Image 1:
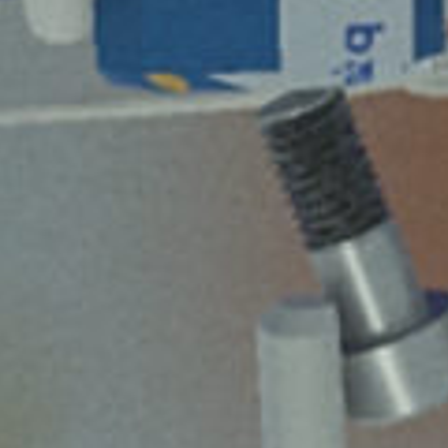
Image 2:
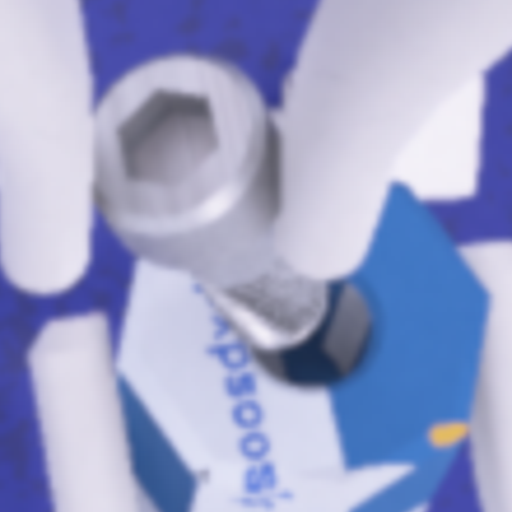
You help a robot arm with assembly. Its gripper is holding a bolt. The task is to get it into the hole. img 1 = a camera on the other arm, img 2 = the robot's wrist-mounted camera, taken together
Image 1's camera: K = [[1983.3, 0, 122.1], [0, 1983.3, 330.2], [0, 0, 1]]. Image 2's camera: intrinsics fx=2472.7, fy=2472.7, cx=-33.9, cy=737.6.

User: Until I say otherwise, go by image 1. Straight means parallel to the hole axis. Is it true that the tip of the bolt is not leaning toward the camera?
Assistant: No
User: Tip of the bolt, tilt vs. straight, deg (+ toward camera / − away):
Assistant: 7°
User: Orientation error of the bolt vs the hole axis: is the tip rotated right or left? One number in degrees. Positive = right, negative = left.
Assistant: -20
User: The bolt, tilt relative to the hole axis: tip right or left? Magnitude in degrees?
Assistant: 20 deg left
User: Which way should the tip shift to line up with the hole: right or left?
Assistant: Left
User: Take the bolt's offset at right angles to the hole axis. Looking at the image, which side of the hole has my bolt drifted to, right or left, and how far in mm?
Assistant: Right, 2.2 mm
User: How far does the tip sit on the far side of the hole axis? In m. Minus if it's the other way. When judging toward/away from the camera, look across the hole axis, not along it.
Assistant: 0.0018
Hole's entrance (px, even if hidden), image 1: (269, 78)
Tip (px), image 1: (296, 97)
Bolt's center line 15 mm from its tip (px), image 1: (360, 260)
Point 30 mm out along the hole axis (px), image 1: (279, 435)
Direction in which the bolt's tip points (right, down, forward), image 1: [-0.38, -0.89, -0.26]
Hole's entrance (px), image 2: (309, 324)
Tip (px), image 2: (276, 299)
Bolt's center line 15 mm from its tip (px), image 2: (221, 218)
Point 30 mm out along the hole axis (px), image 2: (369, 145)
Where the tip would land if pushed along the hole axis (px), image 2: (273, 309)
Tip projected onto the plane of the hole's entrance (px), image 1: (296, 75)
